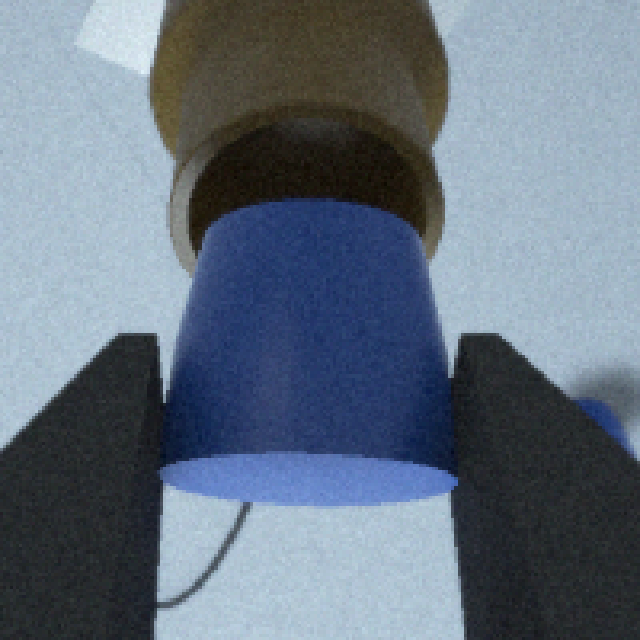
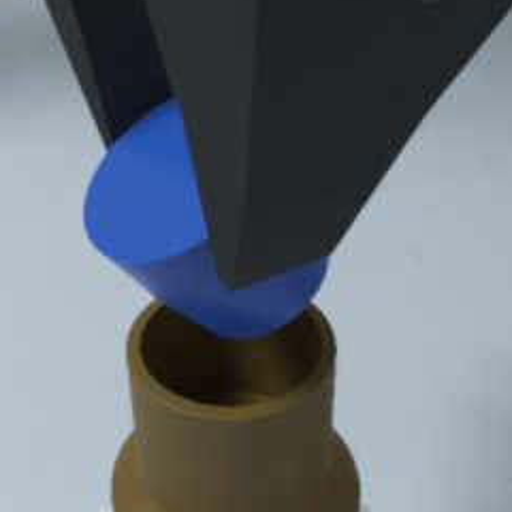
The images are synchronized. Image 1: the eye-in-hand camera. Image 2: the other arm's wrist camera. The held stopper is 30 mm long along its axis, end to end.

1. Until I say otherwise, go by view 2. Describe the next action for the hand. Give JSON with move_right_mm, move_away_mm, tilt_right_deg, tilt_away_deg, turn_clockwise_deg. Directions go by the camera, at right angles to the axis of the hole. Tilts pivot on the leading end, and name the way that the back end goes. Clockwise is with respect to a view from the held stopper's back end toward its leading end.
{"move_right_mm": -5.5, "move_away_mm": -3.0, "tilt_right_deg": 27, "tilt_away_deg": 15, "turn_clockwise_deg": 0}
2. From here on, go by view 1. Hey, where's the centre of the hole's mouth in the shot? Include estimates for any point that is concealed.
[307, 223]
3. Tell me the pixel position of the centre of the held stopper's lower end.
[313, 247]
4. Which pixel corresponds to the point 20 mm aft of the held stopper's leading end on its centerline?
[309, 401]
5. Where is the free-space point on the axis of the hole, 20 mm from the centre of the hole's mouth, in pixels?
[311, 315]
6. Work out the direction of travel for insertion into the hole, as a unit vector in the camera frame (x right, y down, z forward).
[0.00, -0.67, 0.74]
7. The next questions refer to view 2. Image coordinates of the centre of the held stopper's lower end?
[258, 271]
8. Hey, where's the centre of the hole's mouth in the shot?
[229, 340]
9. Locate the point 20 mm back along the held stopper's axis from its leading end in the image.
[204, 206]
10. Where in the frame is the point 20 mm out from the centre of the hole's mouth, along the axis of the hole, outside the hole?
[227, 255]
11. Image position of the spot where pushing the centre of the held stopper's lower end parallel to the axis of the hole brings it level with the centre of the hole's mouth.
[259, 329]
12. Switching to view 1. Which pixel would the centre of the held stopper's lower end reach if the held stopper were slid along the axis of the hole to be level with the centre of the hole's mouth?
[309, 186]
